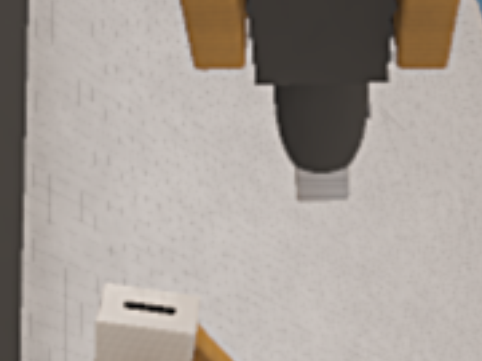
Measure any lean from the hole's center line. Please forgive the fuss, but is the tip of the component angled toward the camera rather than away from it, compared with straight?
No

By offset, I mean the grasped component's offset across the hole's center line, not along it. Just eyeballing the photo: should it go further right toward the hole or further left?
It should go further left.

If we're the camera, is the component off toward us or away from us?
away from us

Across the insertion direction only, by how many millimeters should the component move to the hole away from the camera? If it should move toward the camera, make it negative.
-9.1 mm

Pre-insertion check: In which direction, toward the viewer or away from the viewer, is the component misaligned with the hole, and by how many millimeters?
Away from the viewer, 9.1 mm

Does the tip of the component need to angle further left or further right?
Further left

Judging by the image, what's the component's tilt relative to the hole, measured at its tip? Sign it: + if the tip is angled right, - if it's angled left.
11°
